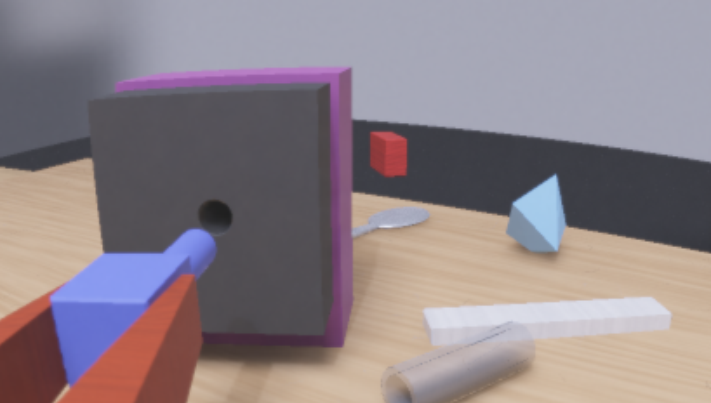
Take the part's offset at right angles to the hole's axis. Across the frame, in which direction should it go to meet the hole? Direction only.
left
